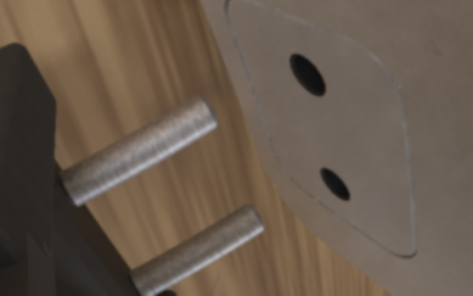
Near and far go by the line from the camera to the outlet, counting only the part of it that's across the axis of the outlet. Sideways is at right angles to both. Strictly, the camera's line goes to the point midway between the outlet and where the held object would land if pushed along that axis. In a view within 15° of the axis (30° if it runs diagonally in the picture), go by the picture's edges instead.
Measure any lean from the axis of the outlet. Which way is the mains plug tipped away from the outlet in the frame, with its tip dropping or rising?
dropping
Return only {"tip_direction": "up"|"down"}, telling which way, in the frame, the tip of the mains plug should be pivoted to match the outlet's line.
{"tip_direction": "up"}
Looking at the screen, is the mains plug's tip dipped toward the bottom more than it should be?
Yes
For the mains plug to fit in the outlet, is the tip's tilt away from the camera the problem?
No
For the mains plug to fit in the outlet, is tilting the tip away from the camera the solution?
Yes
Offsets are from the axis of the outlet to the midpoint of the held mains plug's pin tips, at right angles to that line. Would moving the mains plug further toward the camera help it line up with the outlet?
Yes
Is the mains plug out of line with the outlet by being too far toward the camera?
No
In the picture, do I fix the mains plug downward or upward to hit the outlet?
Fix it downward in the picture.
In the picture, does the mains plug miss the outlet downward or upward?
It misses upward in the picture.
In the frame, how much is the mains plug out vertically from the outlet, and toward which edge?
3.6 mm, toward the top edge
